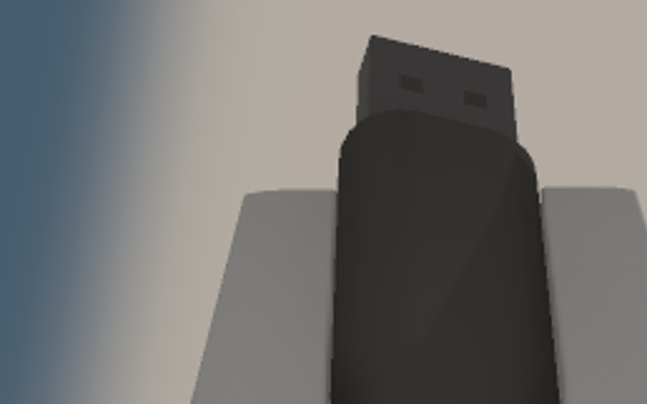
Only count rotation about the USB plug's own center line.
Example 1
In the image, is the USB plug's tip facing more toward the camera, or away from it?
away

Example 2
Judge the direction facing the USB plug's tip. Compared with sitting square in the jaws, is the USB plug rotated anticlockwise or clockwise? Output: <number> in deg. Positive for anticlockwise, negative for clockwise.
18
